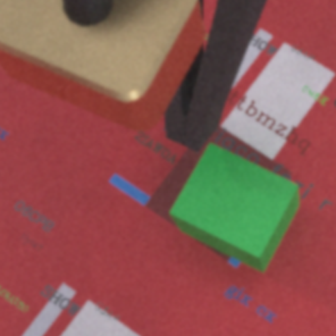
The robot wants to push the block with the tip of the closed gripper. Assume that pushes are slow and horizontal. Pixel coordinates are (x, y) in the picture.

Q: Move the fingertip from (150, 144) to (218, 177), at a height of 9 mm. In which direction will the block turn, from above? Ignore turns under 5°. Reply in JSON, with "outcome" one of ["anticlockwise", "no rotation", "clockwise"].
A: {"outcome": "clockwise"}
